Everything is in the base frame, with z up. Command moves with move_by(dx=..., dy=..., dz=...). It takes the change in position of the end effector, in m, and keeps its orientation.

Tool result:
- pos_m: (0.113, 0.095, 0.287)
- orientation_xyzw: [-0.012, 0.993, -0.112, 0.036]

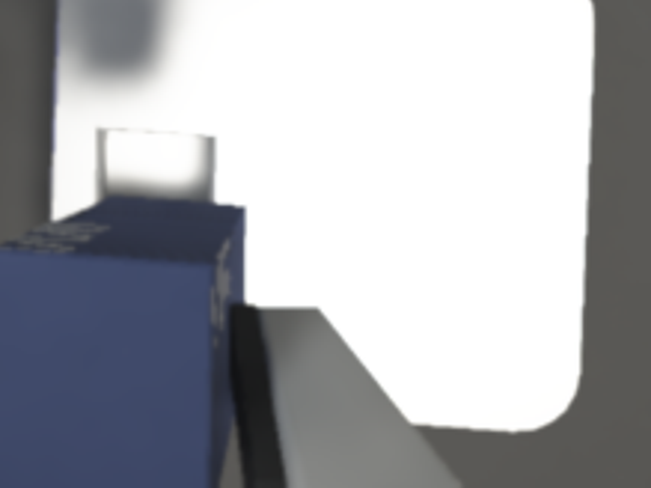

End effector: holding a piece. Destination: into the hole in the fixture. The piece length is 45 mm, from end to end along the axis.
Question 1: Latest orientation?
[-0.012, 0.993, -0.112, 0.036]
